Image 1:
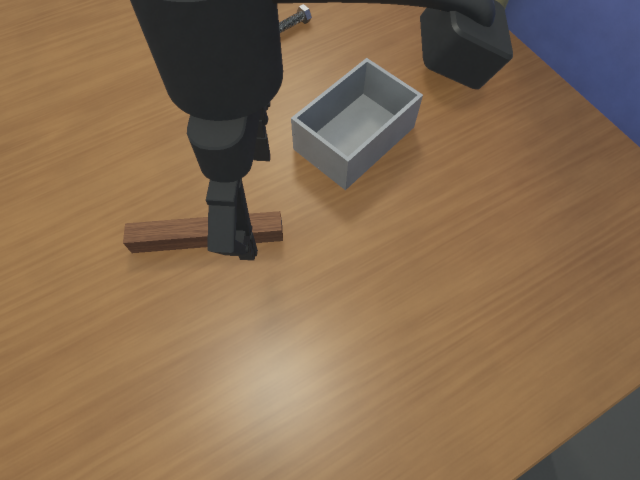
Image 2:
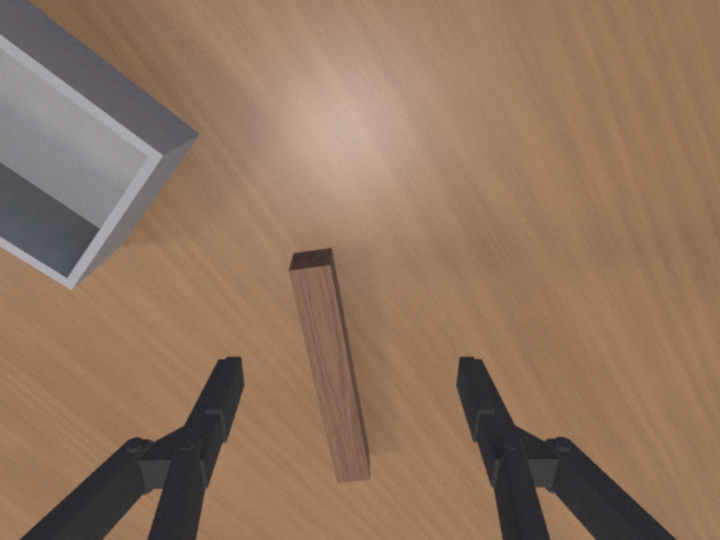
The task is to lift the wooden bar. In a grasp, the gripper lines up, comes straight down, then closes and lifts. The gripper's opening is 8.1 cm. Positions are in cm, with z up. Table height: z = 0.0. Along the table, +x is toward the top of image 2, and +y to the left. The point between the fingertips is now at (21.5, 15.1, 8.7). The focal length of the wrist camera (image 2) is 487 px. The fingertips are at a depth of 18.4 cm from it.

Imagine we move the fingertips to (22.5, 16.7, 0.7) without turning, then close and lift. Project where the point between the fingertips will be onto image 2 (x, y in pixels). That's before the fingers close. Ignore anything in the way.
(319, 262)

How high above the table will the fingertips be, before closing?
0.7 cm

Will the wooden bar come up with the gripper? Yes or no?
Yes

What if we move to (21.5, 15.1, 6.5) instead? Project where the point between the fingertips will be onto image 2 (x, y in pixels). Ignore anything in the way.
(350, 339)

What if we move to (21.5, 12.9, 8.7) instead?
(406, 370)

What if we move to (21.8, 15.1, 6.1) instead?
(350, 329)
